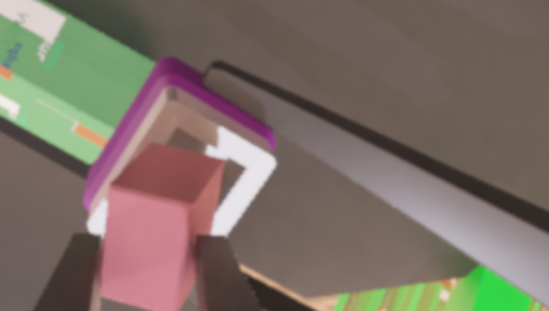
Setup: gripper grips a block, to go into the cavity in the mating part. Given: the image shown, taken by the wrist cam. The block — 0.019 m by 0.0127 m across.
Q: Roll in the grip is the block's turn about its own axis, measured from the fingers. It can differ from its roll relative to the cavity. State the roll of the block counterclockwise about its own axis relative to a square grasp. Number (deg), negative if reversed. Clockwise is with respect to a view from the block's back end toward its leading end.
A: -6

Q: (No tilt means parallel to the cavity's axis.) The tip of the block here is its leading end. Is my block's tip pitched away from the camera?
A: Yes.

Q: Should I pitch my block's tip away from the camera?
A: No.

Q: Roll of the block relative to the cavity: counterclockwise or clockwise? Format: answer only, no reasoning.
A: Counterclockwise

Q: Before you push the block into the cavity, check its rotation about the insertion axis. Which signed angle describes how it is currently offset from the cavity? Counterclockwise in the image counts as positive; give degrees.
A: +24°

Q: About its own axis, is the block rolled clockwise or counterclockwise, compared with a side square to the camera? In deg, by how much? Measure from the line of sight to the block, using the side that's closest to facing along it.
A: 25° counterclockwise
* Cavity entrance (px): (180, 195)
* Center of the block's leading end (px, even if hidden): (180, 201)
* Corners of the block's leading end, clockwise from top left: (153, 144), (221, 159), (205, 255), (141, 239)
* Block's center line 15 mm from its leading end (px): (153, 238)
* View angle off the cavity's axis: 24°
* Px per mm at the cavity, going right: 5.9
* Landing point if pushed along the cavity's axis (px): (179, 196)
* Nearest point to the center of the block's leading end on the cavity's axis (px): (180, 200)
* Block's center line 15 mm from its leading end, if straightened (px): (183, 242)
